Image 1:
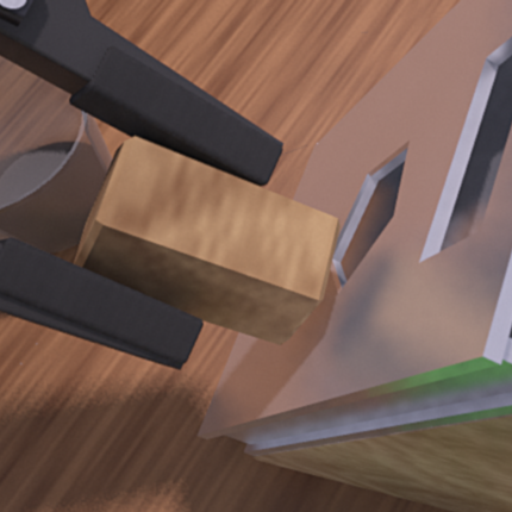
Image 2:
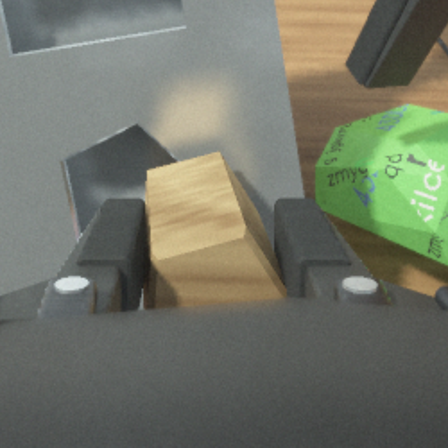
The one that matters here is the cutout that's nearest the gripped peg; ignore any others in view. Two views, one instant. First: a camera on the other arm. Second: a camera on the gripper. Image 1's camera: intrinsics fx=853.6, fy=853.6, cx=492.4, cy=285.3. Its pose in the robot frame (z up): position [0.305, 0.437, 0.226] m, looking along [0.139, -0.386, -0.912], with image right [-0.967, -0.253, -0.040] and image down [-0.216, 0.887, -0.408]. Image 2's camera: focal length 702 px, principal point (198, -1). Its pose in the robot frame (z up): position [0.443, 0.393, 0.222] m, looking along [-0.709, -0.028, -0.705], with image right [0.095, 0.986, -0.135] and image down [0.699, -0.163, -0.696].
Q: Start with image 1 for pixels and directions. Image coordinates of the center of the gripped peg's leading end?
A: (310, 277)
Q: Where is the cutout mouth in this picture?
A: (366, 216)
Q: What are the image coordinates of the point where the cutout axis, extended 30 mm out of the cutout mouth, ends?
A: (225, 144)
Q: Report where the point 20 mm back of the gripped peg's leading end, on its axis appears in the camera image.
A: (209, 241)
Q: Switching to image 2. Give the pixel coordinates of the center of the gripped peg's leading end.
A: (195, 205)
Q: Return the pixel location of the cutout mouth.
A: (127, 191)
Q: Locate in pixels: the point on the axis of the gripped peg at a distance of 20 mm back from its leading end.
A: (203, 247)
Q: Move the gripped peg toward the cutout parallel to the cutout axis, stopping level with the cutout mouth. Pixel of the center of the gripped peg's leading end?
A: (195, 195)
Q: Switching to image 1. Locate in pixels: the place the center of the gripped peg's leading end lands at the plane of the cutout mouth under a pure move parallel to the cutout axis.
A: (334, 288)
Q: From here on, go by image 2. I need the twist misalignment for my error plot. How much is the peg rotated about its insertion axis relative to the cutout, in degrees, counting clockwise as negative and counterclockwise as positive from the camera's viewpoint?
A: -14°
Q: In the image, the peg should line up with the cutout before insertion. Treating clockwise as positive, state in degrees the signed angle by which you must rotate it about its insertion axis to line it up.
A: -14°
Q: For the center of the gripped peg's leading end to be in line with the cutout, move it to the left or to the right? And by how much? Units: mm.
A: 15.9 mm left
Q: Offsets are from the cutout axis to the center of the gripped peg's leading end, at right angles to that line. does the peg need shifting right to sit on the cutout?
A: no
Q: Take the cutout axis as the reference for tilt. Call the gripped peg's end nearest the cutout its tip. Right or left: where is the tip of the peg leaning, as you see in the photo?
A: left
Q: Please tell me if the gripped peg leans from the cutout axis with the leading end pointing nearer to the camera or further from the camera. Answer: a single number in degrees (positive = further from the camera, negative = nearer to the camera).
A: 3
